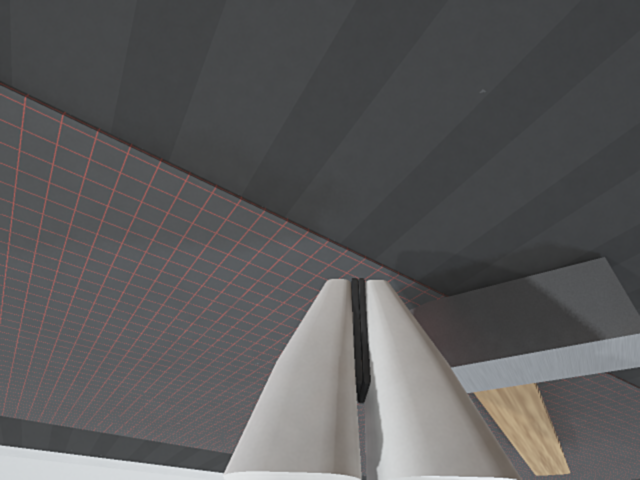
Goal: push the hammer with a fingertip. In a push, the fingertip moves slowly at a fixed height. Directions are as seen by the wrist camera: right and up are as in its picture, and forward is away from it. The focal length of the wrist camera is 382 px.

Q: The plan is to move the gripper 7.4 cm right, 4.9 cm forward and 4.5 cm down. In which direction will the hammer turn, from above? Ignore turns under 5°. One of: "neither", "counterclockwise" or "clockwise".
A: neither

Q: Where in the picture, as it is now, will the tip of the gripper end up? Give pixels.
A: (518, 381)

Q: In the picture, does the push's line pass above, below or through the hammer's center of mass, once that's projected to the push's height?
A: Through it

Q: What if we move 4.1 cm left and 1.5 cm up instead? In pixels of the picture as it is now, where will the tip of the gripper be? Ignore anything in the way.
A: (217, 242)

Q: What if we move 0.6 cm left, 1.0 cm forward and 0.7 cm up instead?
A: (333, 268)

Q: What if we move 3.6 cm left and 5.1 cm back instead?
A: (164, 336)

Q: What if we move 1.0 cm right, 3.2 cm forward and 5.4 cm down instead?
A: (373, 424)

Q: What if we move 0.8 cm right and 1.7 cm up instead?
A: (381, 234)

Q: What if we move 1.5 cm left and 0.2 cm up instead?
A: (306, 286)
